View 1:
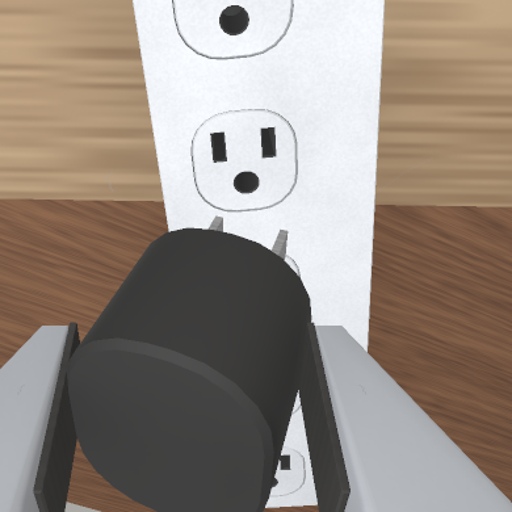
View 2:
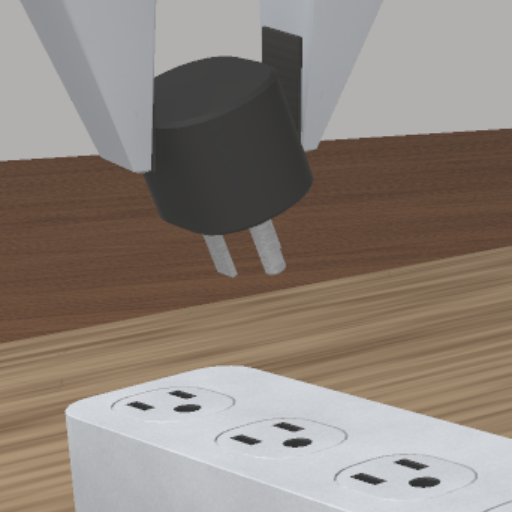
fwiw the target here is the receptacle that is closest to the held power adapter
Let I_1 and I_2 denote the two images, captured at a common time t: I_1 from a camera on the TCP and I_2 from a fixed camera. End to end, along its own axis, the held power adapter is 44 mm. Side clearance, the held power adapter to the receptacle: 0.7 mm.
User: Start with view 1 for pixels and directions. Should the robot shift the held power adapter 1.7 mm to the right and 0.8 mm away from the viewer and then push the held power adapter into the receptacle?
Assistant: No. Swing the held power adapter's rear end 20 degrees to the right, pivoting on its leading end. Twist it 6 degrees anticlockwise, as seen from its rear end. Then make that move, and push it straight in.
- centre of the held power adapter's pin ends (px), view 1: (249, 255)
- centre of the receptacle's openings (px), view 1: (244, 162)
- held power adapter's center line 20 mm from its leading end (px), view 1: (217, 325)
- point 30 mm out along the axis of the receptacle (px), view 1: (254, 226)
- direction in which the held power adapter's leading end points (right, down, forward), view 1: [0.35, -0.51, 0.79]
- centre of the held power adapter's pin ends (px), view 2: (262, 265)
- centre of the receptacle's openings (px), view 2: (281, 437)
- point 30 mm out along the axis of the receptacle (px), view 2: (273, 312)
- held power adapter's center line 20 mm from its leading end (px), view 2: (232, 187)
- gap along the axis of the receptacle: 41.3 mm
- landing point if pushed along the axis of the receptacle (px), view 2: (273, 438)
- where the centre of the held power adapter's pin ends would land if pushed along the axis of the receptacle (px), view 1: (238, 161)

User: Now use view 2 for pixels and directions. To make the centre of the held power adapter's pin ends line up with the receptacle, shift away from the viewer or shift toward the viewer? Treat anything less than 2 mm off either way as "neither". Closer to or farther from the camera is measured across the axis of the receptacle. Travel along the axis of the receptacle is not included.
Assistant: neither
